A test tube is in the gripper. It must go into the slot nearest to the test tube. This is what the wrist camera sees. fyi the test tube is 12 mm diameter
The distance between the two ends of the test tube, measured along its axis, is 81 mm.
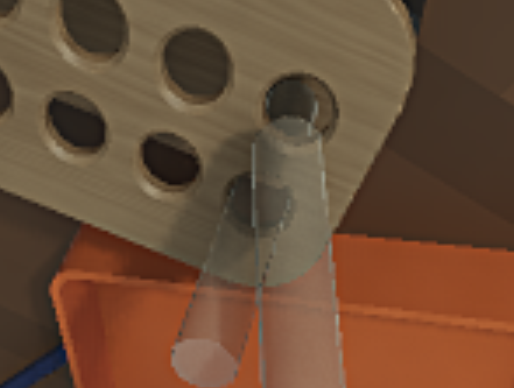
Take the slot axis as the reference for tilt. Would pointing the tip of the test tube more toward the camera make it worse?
Yes

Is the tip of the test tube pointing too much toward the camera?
Yes

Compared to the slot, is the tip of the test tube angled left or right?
Left.
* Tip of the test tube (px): [285, 145]
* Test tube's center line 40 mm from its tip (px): [298, 330]
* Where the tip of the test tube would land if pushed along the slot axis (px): [296, 112]
